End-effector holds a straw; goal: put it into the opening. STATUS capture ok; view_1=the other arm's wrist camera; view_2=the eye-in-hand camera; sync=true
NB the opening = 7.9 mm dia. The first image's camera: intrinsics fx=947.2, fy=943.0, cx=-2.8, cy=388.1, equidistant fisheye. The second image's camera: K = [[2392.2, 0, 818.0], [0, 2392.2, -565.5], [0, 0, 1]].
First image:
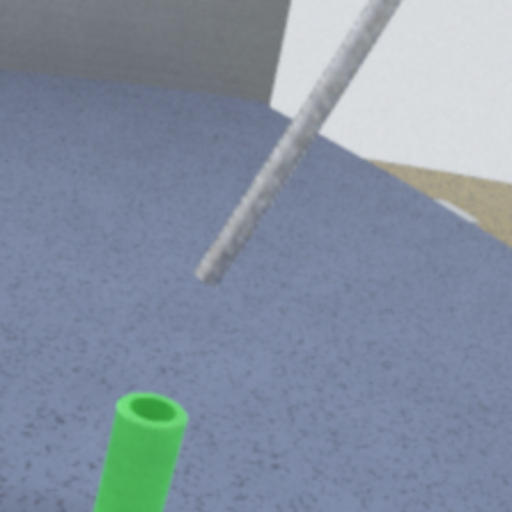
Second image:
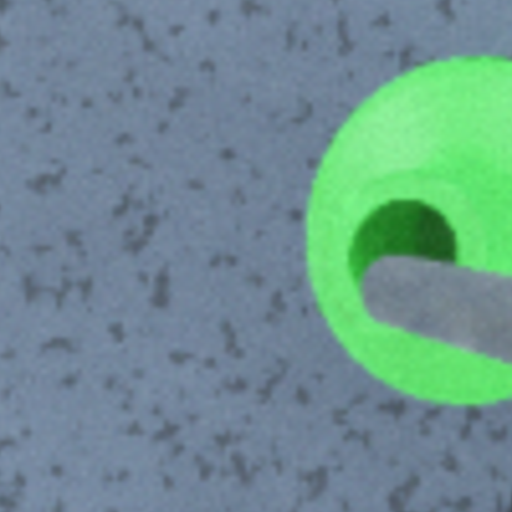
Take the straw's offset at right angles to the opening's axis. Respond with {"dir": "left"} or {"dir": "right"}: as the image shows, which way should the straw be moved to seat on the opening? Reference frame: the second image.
{"dir": "left"}

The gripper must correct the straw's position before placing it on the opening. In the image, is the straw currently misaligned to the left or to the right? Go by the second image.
To the right

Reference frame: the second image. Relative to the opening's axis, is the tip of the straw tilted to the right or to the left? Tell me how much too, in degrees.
21° left

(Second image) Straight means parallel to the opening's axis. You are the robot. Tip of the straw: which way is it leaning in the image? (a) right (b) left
b

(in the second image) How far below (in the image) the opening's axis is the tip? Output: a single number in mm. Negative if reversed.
0.4

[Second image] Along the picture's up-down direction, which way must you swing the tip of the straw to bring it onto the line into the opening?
Upward

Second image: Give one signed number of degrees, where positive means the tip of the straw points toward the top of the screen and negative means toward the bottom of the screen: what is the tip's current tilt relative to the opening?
-2
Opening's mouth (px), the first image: (153, 409)
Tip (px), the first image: (205, 279)
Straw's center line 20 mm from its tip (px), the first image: (278, 168)
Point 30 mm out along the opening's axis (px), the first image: (193, 234)
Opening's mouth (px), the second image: (403, 256)
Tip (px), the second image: (393, 290)
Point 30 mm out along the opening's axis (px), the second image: (319, 291)
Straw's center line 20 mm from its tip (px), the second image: (465, 307)
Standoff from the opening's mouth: 23.6 mm
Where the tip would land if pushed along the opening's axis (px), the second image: (449, 262)
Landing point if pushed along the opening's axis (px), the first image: (173, 413)

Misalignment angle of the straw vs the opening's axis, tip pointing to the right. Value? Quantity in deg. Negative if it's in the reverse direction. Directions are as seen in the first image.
-20
